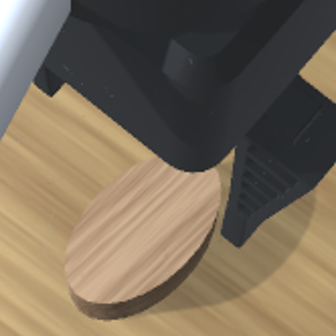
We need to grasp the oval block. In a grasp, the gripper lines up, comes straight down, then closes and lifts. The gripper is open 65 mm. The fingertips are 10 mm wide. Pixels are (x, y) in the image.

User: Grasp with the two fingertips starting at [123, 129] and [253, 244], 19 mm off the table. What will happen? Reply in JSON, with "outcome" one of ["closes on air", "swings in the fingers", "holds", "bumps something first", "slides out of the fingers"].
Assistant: {"outcome": "holds"}
